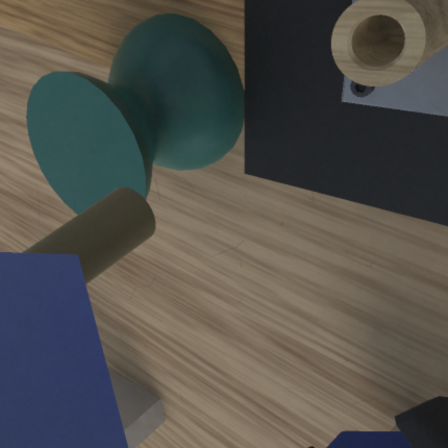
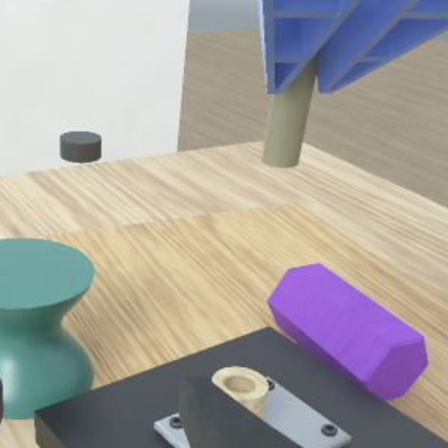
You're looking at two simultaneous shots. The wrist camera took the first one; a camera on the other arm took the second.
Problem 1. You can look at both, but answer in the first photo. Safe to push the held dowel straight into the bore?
Yes. It's lined up and straight, so push it straight in.
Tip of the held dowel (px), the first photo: [132, 213]
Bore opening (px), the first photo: [375, 42]
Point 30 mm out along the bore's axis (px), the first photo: [288, 104]
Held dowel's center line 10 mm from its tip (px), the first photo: [89, 244]
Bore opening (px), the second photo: [240, 382]
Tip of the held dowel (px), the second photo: [279, 161]
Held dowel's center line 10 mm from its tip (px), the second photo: [287, 122]
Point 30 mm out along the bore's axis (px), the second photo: [254, 303]
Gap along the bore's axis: 72.5 mm
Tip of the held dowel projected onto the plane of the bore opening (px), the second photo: [240, 382]
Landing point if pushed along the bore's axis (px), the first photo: [375, 42]
